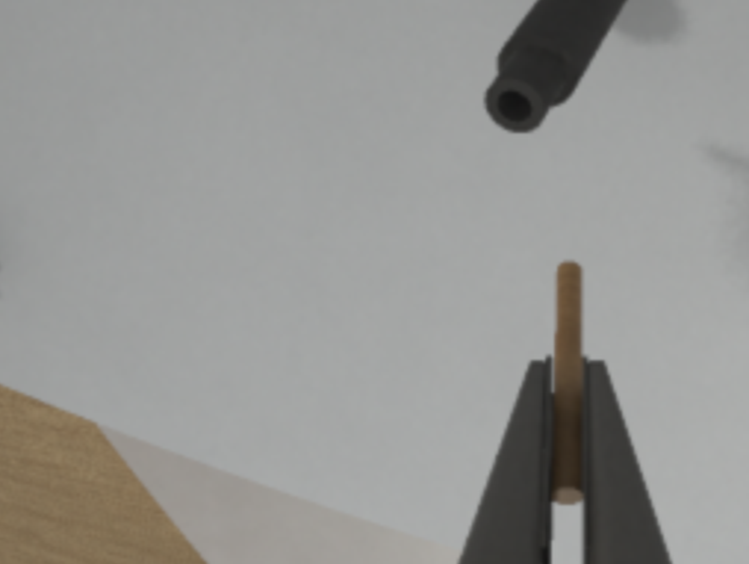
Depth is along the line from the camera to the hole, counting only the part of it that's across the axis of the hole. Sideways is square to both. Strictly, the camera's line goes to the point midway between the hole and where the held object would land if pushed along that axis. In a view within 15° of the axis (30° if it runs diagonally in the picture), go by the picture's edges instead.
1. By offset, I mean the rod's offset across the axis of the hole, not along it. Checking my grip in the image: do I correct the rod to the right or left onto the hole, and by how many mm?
Left, 21 mm
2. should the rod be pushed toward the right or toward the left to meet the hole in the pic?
toward the left
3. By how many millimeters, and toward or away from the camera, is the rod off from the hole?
21 mm away from the camera.
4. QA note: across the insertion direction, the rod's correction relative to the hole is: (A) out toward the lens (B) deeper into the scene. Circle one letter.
A
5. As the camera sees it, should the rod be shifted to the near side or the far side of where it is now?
the near side
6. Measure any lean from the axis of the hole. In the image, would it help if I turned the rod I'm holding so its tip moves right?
Yes
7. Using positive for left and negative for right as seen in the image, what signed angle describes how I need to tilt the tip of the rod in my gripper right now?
-15°
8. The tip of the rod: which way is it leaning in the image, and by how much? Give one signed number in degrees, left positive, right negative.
15°
